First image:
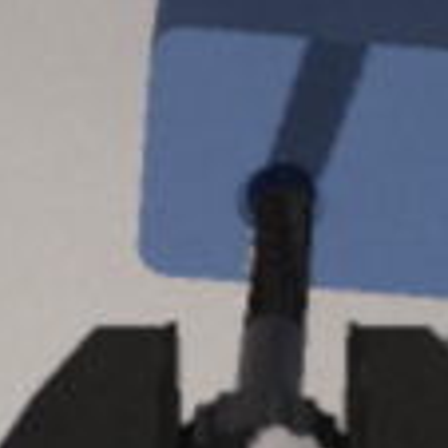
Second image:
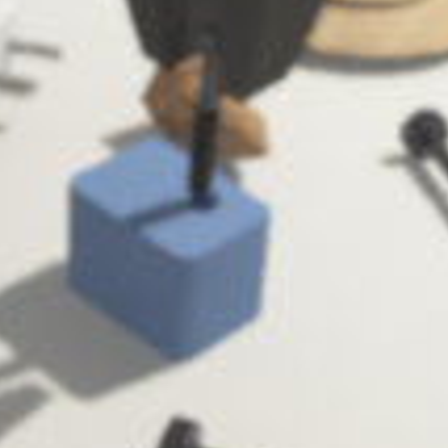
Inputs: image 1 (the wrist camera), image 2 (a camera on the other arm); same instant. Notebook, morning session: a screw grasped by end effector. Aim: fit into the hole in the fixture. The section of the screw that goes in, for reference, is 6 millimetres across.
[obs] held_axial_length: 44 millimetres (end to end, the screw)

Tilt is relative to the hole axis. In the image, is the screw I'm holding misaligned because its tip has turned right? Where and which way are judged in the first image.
Yes

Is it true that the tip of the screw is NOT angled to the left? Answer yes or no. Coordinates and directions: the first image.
yes
